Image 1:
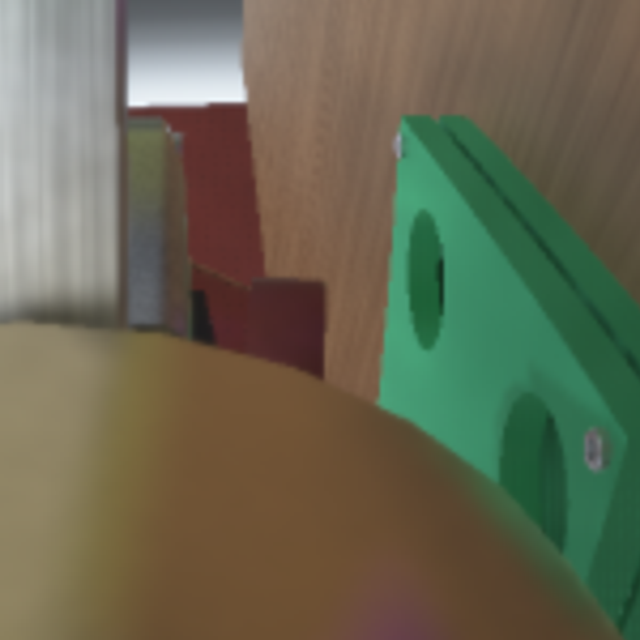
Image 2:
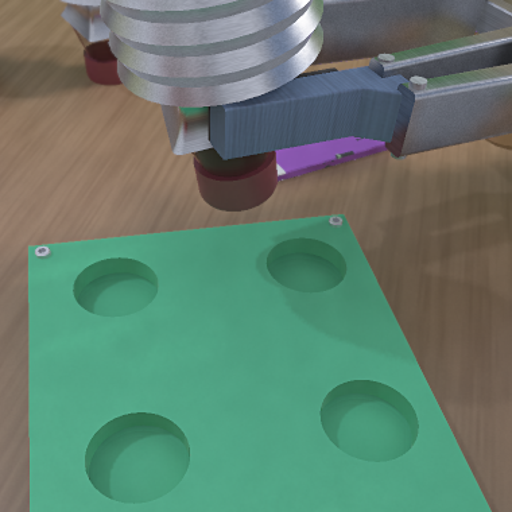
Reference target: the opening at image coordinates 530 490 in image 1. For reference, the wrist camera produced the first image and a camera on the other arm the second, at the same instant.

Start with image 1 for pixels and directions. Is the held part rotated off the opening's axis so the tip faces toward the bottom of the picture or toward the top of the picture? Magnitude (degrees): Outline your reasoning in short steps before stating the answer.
Tip at [323, 360]
10 mm back along its center line: [264, 357]
If it were straight, that would be at [264, 362]
The difference has a component of 5.5 px toward the top of the picture
At about 5.94 px/mm, that's 5.5 / 5.94 = 0.9 mm
Its tail end leans asin(0.9 / 10) = 5° that way, so its tip points toward the bottom of the picture
Answer: 5° down
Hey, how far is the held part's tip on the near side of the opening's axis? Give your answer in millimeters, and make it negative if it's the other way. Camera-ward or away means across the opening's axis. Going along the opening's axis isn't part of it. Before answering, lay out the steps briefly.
Image 1: tip at [323, 360], opening at [530, 490]
Image 2: tip at [238, 186], opening at [306, 264]
Let g be the gap along the axis, d the offset away from image 1's camera, and s the offset downward in image 1
s ≈ -22.8 mm
In image 1 it looks 33.0 mm out along the axis: 0.94 g + 0.35 d + 0.03 s = 33.0
In image 2 it looks 22.1 mm out along the axis: 0.76 g - 0.55 d - 0.34 s = 22.1
Solving: g = 30.1 mm, d = 15.5 mm
Answer: -15.5
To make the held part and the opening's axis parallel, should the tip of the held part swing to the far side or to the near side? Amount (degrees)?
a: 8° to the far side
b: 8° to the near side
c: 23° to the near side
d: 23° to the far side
a
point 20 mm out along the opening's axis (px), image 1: [409, 499]
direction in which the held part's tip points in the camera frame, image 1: [0.98, 0.04, -0.17]
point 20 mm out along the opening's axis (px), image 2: [314, 220]
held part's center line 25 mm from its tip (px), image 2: [228, 117]
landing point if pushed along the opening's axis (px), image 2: [235, 255]
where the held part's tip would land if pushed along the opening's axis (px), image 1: [493, 353]
